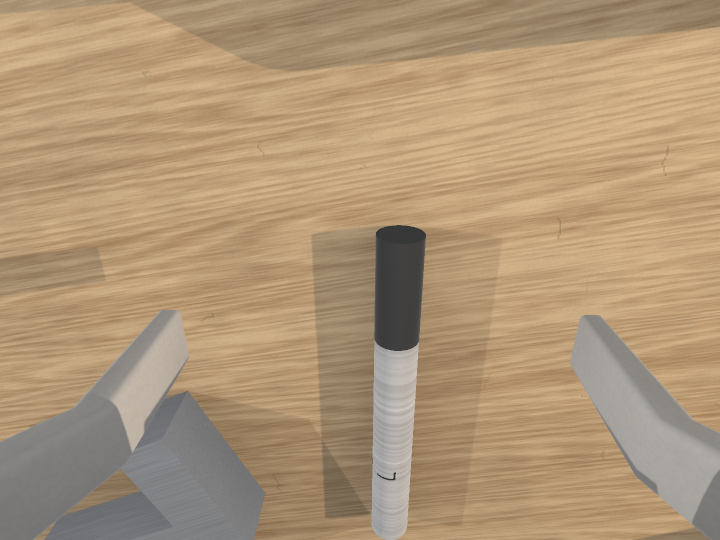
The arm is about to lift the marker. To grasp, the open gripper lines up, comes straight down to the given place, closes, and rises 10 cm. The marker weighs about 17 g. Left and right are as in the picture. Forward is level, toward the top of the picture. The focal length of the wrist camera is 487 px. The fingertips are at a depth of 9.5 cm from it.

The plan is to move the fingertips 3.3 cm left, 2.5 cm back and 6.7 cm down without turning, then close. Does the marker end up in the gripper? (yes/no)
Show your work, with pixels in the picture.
Open fingertips: (171, 285) and (390, 287)
Their height above the table: 0.8 cm
Way in: a finger hits the marker at (400, 283).
Answer: no

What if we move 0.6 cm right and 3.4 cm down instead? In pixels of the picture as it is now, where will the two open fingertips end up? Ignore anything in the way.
(256, 262) and (552, 264)

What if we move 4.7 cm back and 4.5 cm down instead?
(257, 380) and (495, 384)

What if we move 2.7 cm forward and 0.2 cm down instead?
(163, 201) and (602, 203)
